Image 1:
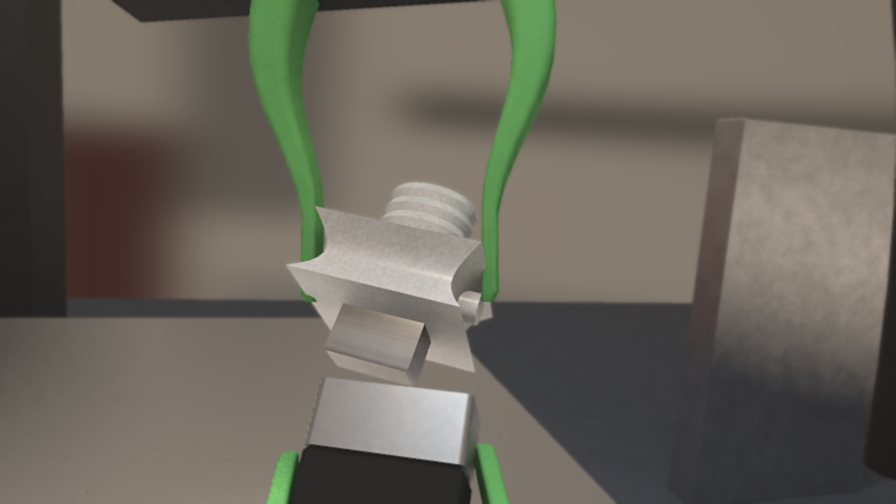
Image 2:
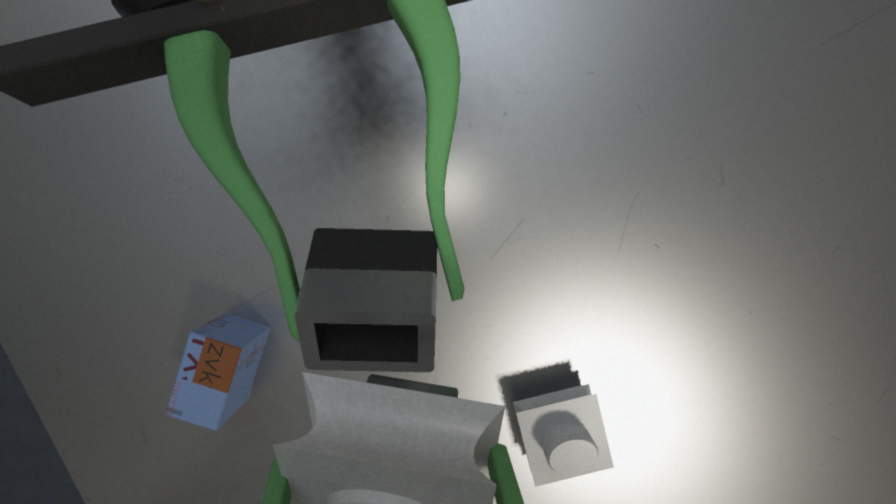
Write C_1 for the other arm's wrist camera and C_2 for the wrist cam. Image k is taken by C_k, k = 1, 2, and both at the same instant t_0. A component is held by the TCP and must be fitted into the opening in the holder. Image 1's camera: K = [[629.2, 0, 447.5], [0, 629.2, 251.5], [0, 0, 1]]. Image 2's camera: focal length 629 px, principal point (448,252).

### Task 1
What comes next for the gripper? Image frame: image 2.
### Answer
Swing the component's back end 9° to the right, pivoting on its tip. Move the component 0.97 cm to the left and 0.53 cm nearer to the camera. Then slide it straight in.
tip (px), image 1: (369,368)
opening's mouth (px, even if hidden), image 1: (404,402)
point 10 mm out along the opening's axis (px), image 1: (414,349)
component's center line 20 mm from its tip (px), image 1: (404,280)
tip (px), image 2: (413,393)
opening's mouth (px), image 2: (367,343)
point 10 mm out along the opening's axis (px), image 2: (362,386)
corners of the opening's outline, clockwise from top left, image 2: (313,322), (417,325), (417,362), (320,360)
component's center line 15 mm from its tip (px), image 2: (396,465)
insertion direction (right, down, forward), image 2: [0.00, -0.69, 0.73]
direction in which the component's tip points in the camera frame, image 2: [0.16, -0.68, 0.72]
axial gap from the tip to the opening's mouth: 0.73 cm
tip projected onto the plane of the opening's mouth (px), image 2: (415,363)
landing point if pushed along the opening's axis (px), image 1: (361,405)
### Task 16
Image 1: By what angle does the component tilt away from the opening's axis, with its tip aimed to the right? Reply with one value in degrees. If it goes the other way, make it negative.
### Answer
-9
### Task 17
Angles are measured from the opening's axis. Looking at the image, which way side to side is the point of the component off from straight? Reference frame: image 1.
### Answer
Left
